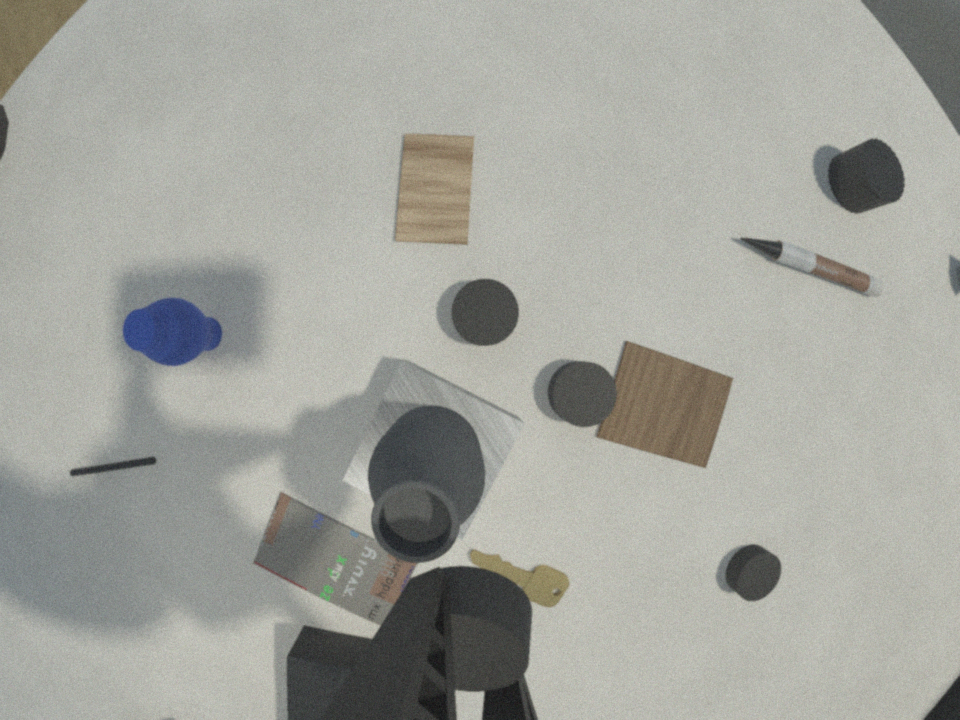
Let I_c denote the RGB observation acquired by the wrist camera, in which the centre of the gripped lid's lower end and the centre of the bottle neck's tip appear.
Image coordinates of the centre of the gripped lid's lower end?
[469, 608]

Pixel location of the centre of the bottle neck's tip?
[414, 523]

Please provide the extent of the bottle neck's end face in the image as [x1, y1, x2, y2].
[372, 482, 458, 562]

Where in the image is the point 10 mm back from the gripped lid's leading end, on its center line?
[462, 644]

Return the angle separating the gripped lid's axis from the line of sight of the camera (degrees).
49

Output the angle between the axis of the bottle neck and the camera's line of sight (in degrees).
20

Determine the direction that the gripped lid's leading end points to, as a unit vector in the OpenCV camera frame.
[0.12, -0.35, 0.93]

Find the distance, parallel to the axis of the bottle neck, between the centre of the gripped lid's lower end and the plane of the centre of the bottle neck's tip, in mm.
12.6 mm

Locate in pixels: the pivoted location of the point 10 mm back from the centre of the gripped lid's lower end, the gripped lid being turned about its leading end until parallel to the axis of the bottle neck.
[471, 632]

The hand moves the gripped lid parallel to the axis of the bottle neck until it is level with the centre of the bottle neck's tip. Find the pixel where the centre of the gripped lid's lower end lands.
[468, 583]

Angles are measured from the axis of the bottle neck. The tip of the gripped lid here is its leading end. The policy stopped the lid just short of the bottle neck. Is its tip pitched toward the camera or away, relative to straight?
Its tip is pitched toward the camera.

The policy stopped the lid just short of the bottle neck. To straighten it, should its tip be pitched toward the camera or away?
Its tip should be pitched away from the camera.

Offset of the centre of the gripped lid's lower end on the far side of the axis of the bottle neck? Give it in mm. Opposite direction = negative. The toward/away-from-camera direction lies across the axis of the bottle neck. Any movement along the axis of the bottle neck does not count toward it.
14.4

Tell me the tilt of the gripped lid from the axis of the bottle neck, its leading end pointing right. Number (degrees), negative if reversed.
8

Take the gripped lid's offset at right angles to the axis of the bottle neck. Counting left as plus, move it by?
13.4 mm

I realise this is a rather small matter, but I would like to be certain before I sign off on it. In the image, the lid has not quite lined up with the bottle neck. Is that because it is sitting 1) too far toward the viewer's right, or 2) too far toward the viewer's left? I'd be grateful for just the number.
1
